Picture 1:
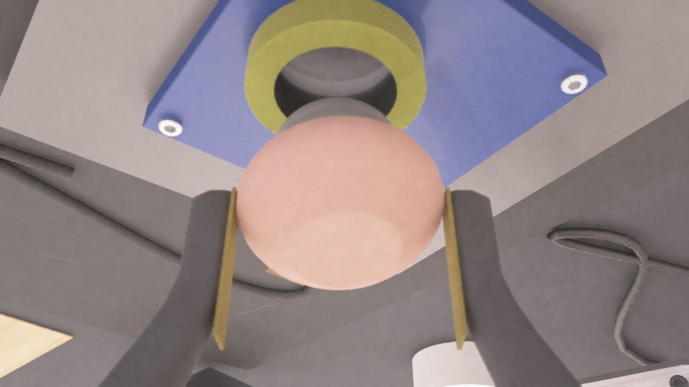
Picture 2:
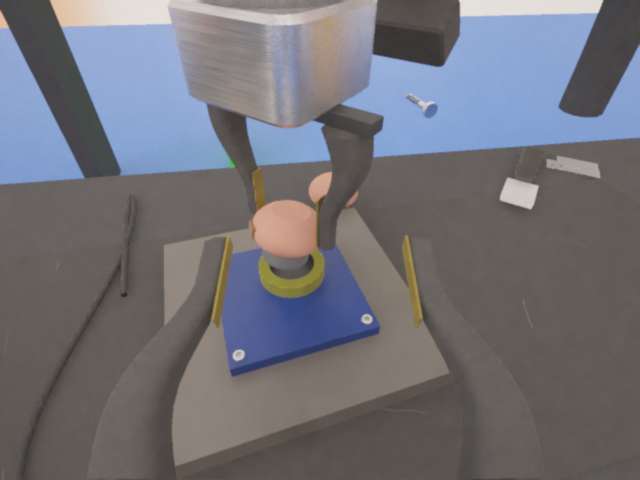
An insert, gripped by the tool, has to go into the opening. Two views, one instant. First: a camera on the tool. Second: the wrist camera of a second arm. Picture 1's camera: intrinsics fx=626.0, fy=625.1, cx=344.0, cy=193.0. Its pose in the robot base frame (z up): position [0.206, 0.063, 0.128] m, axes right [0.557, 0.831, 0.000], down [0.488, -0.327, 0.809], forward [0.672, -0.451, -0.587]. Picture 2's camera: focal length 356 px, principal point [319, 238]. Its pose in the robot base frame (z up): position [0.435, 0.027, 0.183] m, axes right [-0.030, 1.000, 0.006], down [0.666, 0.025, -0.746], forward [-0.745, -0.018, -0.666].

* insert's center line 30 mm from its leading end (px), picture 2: [291, 210]
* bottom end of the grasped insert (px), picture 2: [285, 255]
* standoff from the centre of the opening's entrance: 10.2 mm
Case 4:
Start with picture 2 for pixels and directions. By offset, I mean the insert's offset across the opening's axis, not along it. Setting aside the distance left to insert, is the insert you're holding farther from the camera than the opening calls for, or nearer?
Nearer
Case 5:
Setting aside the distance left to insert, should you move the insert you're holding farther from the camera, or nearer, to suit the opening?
Farther
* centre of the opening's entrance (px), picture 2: [291, 262]
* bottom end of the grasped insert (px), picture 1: [335, 145]
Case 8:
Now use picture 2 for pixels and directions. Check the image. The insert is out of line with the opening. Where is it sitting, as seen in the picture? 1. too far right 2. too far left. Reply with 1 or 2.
2
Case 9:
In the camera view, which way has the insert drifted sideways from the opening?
To the left
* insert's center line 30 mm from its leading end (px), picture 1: [344, 250]
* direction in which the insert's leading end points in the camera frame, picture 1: [-0.07, -0.69, 0.72]
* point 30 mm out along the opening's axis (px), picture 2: [289, 223]
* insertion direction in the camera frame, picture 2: [-0.01, 0.75, 0.67]
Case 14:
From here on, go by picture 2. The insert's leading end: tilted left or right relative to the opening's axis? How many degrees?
left, 10 deg
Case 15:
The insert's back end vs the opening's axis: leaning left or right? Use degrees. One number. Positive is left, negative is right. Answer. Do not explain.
-10
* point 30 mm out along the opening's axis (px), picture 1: [334, 207]
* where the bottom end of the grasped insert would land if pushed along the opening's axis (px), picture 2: [286, 267]
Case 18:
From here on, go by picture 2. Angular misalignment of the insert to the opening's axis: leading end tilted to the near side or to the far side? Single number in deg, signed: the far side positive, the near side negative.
-5
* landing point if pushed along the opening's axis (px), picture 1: [336, 111]
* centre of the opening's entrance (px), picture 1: [335, 94]
